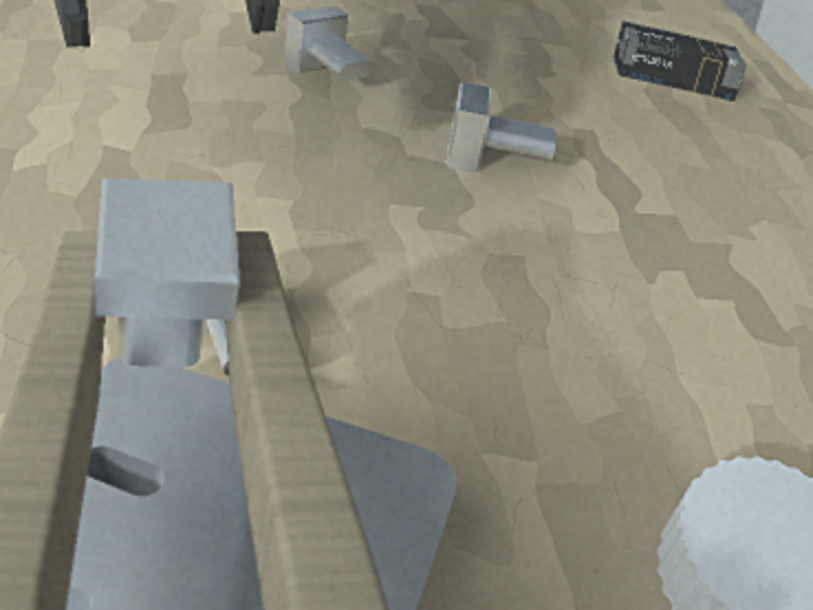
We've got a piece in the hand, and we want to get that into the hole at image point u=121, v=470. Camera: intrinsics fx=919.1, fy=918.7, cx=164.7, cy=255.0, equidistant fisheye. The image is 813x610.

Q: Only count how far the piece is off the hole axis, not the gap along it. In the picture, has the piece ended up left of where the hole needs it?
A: No
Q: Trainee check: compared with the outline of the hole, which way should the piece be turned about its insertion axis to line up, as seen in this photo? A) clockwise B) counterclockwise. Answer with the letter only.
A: A
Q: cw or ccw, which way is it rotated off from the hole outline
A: ccw
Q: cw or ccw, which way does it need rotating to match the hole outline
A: cw
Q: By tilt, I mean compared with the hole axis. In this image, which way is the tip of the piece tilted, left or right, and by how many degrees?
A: Left, 2 degrees
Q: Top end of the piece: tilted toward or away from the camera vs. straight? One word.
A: toward
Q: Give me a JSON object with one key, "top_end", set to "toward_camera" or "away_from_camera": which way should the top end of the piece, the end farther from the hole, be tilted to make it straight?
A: {"top_end": "away_from_camera"}
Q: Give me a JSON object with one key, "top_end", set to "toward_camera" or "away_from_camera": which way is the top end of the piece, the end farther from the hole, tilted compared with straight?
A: {"top_end": "toward_camera"}
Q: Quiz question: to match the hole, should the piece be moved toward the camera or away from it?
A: Toward it
